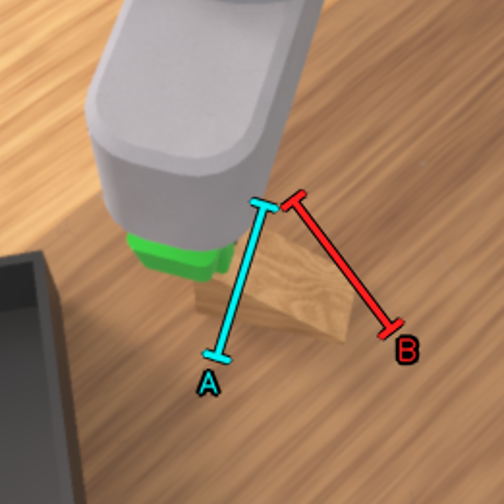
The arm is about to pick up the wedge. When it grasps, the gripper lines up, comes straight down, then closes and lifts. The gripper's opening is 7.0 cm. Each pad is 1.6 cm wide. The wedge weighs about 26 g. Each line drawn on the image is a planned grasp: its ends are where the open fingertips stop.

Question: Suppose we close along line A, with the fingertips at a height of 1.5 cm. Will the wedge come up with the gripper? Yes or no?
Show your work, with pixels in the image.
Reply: Open fingertips: (216, 356) and (264, 205)
Way in: clear.
The fingers overlap it by 2.4 cm from their tips.
Width at the pads: 3.0 cm
Once gripped, the pads press on it head-on.
Weight: about 26 g
Center of mass: (256, 277), 0.6 cm horizontally from the middle of where it's gripped
The pads can hold that.
Answer: Yes
